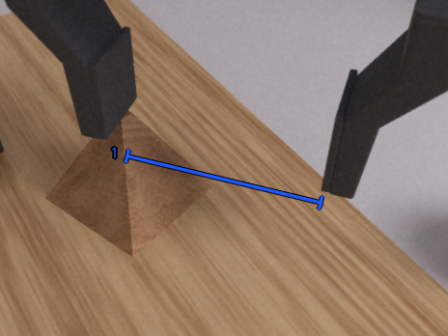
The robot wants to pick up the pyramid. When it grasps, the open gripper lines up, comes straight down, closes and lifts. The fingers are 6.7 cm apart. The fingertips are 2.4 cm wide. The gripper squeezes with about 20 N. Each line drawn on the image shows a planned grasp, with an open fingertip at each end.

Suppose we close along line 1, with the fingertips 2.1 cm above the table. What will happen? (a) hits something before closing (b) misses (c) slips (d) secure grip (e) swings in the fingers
a
